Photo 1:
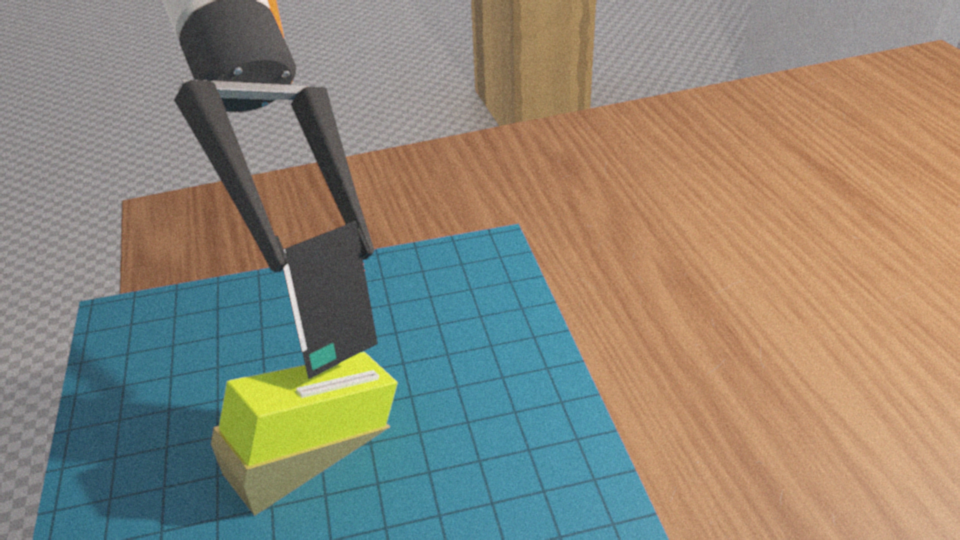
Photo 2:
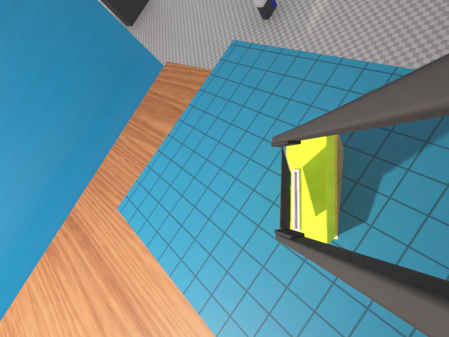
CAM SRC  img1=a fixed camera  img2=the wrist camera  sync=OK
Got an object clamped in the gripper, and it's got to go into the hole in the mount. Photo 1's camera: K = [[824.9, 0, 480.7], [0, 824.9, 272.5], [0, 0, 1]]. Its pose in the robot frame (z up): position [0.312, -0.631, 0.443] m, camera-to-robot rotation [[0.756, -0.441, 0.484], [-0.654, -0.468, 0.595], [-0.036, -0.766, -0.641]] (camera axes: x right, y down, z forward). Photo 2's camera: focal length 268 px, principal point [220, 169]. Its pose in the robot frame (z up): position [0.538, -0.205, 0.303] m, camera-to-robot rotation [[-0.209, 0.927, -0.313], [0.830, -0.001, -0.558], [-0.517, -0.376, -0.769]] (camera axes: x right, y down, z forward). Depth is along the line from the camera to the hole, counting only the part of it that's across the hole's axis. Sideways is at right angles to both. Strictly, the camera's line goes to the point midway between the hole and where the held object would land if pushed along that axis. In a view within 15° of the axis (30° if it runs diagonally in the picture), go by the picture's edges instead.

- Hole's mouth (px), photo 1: [339, 381]
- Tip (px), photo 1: [344, 361]
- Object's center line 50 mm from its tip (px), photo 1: [329, 290]
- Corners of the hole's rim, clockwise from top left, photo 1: [300, 389], [372, 372], [375, 374], [302, 391]
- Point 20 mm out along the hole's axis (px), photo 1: [345, 355]
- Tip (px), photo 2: [290, 202]
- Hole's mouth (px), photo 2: [295, 200]
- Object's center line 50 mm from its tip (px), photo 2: [286, 193]
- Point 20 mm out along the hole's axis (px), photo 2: [288, 202]
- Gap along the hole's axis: 16 mm
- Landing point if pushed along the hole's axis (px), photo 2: [295, 200]
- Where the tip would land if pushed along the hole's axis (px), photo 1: [339, 381]

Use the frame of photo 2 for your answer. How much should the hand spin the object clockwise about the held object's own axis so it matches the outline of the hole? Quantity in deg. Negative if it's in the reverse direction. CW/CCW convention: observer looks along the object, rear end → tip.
2

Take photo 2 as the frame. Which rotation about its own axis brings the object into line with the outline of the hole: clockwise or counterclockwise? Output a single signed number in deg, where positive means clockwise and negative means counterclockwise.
2

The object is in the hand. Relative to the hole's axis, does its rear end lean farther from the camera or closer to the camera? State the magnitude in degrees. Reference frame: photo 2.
Closer, 20 deg

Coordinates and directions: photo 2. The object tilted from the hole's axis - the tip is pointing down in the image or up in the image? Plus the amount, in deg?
Down, 8 deg

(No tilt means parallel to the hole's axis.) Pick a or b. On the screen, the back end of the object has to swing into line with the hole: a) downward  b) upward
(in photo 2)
a
